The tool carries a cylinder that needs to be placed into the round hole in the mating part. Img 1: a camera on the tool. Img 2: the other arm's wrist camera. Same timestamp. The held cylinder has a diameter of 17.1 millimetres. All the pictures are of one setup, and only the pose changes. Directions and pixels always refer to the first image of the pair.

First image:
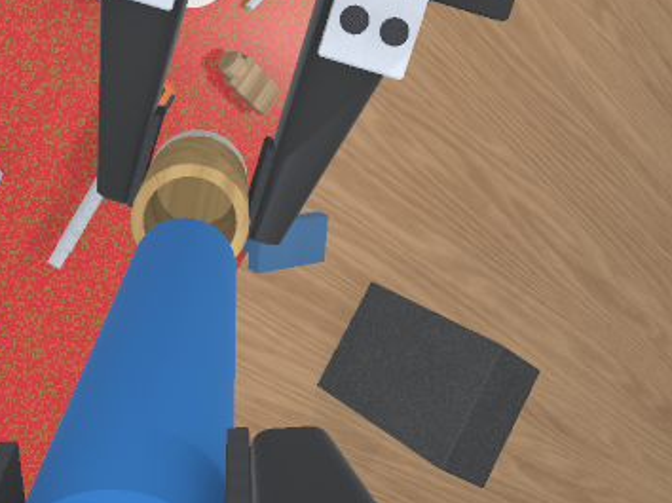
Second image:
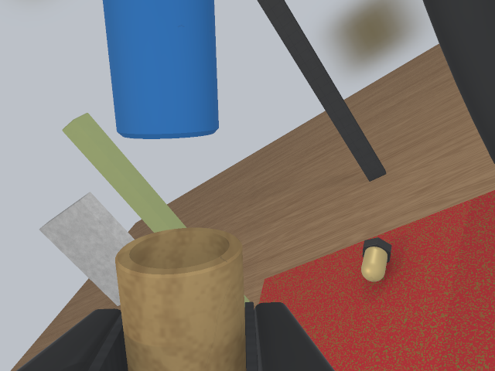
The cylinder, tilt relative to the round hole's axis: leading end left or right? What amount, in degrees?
1° right
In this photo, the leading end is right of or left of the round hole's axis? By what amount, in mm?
0.5 mm right
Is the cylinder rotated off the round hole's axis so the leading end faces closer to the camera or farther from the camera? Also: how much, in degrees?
2° farther
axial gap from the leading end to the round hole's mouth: 20.3 mm

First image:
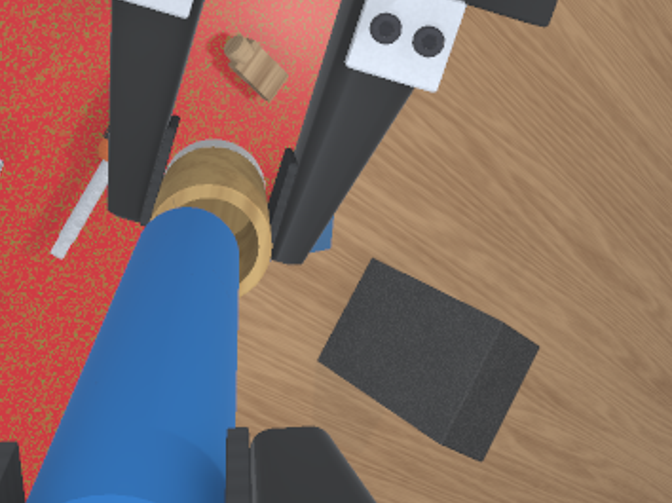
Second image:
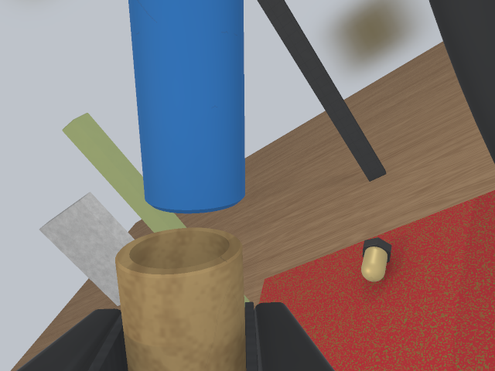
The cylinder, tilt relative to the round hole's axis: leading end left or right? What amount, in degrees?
1° right
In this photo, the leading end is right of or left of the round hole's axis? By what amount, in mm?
3.3 mm left
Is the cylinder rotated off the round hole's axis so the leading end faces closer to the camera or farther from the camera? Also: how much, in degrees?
2° farther
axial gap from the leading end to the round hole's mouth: 9.0 mm

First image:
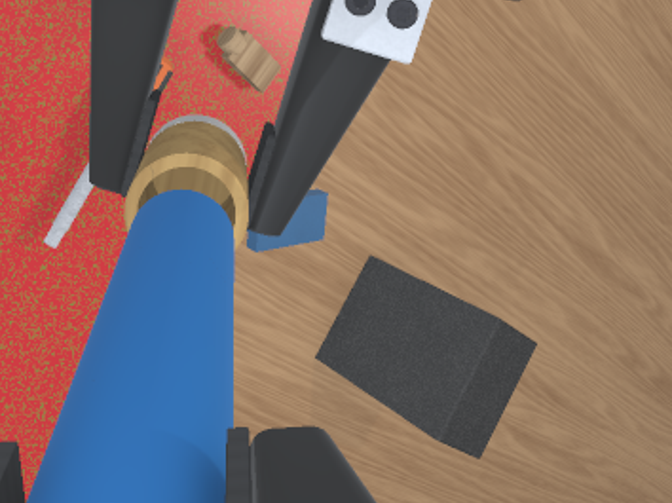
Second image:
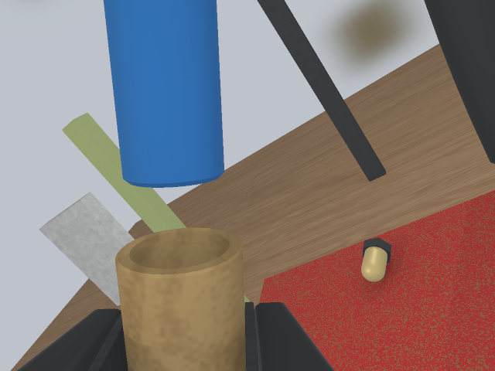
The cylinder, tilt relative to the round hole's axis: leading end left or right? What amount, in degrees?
0°
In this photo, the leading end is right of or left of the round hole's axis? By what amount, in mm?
0.0 mm
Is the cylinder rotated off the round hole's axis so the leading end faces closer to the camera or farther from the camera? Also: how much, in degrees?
0°
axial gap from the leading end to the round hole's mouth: 12.8 mm

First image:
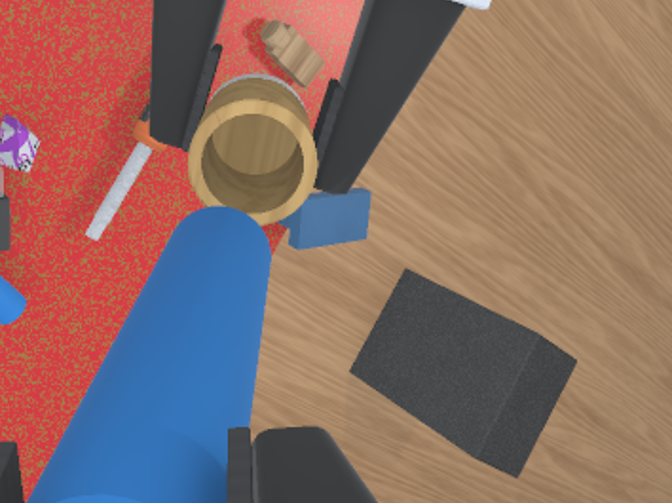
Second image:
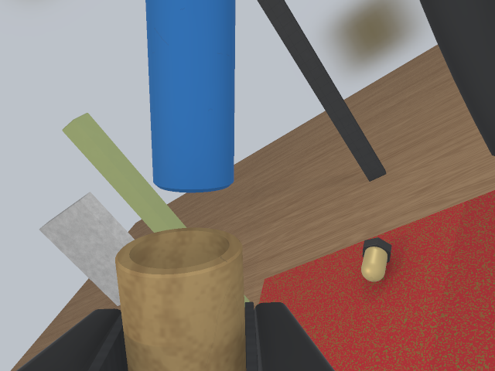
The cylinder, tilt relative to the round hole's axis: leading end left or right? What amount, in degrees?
3° right
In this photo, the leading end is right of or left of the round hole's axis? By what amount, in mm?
3.5 mm left
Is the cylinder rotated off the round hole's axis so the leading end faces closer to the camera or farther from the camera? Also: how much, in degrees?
1° farther
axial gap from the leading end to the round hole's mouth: 8.6 mm

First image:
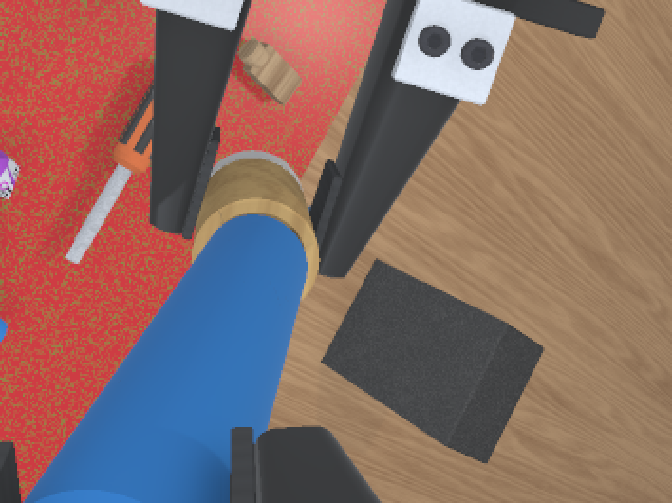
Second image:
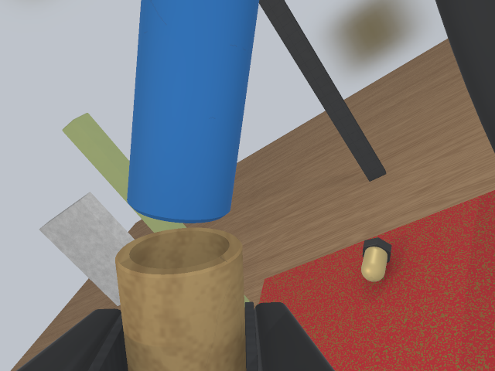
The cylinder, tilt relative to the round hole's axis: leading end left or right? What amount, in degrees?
9° right
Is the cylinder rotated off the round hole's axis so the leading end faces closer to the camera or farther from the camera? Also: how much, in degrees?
4° farther
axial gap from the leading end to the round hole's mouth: 8.1 mm
